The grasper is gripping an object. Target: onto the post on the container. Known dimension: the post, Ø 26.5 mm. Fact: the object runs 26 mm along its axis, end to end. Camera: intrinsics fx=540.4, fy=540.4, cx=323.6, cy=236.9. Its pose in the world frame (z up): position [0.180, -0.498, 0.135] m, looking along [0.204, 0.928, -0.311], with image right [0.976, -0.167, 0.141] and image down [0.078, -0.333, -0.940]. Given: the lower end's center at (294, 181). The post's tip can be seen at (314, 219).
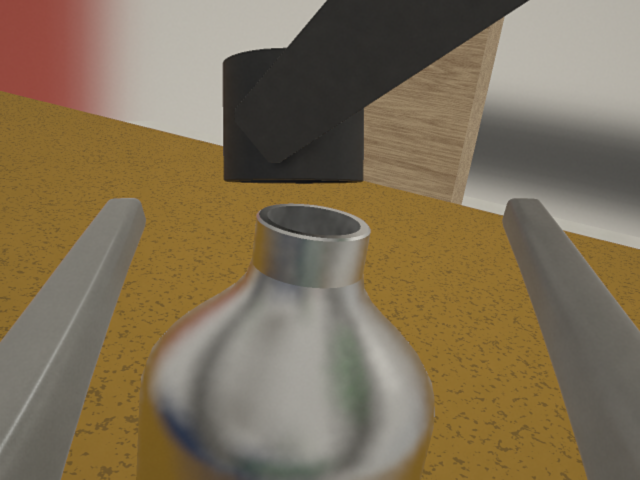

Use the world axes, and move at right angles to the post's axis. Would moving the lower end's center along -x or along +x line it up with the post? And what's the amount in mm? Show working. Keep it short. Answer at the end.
Move right ≈ 5.8 mm, along [0.99, -0.17, 0.00]
Move farther from the camera ≈ -4.9 mm, along [0.17, 0.99, 0.00]
x: 5.8 × 0.99 + -4.9 × 0.17 = 4.9 mm
=> +x, 4.9 mm
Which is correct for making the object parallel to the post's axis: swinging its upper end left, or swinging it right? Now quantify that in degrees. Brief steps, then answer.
Lower end at (294, 181)
10 mm back along its center line: (294, 138)
If it were straight, that would be at (299, 139)
The difference has a component of 5.8 px left
At about 4.35 px/mm, that's 5.8 / 4.35 = 1.3 mm
Its upper end leans asin(1.3 / 10) = 7° that way, so its lower end points right
=> Right, 7°
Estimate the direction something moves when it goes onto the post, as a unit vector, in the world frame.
[0.00, 0.00, -1.00]
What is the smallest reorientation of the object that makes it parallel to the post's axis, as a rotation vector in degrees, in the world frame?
[15, 5, 0]
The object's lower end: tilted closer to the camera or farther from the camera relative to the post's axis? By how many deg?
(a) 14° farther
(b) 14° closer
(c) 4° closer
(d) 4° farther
b
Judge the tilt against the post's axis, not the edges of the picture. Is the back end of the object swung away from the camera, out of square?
Yes
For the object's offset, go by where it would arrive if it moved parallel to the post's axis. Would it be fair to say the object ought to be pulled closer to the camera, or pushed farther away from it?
pulled
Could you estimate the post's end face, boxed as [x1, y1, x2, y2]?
[259, 203, 368, 238]
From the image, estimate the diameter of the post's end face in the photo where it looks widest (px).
110 px
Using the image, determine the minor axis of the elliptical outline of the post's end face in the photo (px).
31 px
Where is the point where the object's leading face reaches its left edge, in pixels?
(224, 181)
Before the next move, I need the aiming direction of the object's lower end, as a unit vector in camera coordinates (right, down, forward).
[0.00, 1.00, 0.07]
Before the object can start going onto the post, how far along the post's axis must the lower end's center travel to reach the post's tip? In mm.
7.0 mm
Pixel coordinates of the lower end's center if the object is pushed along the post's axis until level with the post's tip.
(290, 210)
